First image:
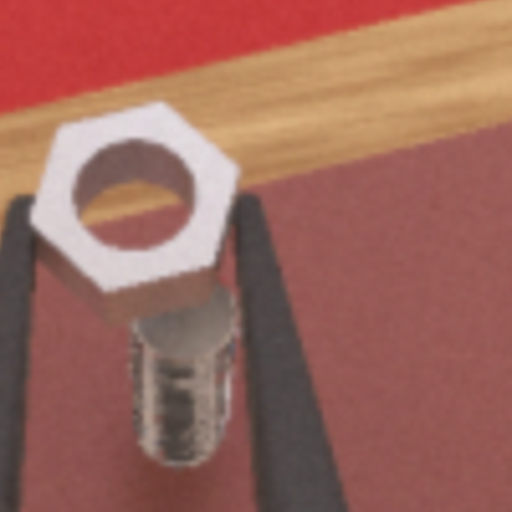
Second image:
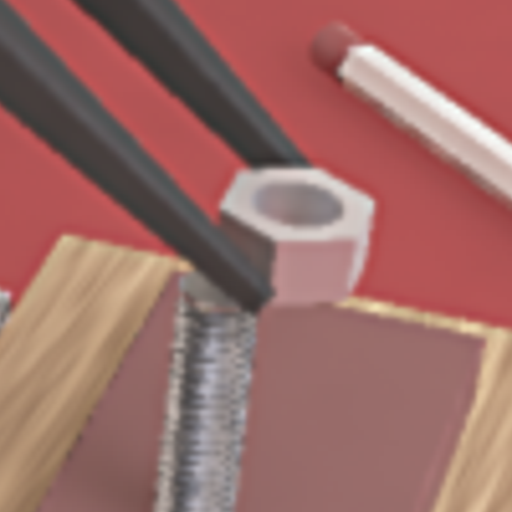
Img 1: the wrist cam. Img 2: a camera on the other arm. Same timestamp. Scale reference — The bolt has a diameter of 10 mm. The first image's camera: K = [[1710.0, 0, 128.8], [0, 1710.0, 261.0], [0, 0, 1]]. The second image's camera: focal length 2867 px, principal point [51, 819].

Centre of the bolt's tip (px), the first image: [184, 311]
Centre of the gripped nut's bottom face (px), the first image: [136, 235]
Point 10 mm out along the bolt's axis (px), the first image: [185, 268]
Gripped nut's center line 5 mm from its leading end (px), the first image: [135, 212]
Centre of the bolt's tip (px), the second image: [220, 286]
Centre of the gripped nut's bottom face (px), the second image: [287, 269]
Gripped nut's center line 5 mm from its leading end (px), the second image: [293, 231]
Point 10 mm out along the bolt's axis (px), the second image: [229, 209]
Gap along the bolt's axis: 0.3 cm
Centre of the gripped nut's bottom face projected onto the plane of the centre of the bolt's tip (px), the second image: [285, 289]
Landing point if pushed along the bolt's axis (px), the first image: [137, 247]
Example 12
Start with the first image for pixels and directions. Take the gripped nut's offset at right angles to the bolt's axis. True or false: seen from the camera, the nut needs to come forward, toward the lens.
True
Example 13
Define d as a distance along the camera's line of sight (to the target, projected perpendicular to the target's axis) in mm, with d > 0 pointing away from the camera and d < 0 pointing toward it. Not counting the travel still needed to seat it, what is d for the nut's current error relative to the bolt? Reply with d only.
6
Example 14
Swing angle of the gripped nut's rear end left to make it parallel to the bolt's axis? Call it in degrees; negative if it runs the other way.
-1
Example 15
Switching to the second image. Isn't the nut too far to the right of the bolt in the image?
Yes
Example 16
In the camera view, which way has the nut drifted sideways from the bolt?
To the right
